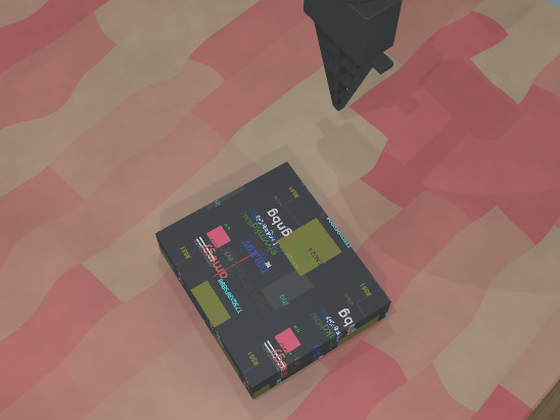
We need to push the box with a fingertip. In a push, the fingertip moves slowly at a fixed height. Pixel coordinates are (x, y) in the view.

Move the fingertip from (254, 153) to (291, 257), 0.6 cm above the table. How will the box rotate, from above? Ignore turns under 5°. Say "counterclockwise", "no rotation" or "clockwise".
clockwise
